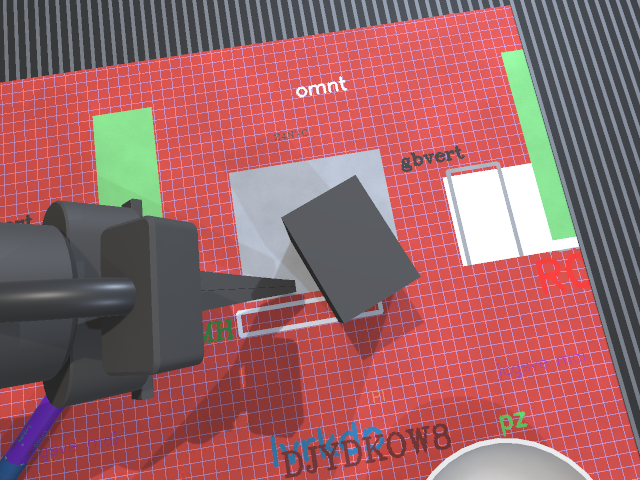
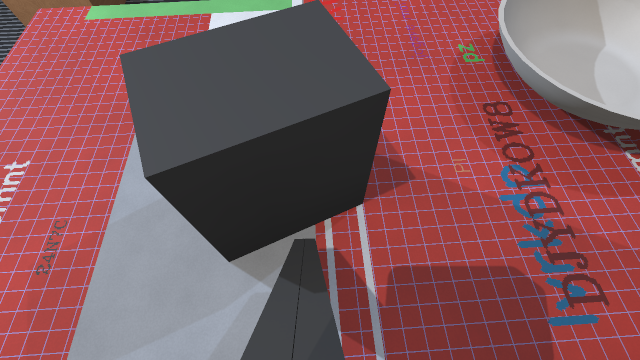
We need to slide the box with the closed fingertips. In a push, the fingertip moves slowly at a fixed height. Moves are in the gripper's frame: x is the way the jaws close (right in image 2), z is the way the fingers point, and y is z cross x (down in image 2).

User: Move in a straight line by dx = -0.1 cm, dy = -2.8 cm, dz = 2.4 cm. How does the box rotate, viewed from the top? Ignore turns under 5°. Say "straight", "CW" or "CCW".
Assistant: CCW

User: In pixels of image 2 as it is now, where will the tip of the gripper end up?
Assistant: (302, 177)

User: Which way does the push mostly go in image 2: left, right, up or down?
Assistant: up

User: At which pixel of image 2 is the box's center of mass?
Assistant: (268, 146)

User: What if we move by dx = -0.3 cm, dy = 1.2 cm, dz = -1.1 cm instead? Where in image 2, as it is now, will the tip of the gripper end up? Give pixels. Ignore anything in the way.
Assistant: (299, 295)

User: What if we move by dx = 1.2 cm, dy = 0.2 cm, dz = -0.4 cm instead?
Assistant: (335, 262)
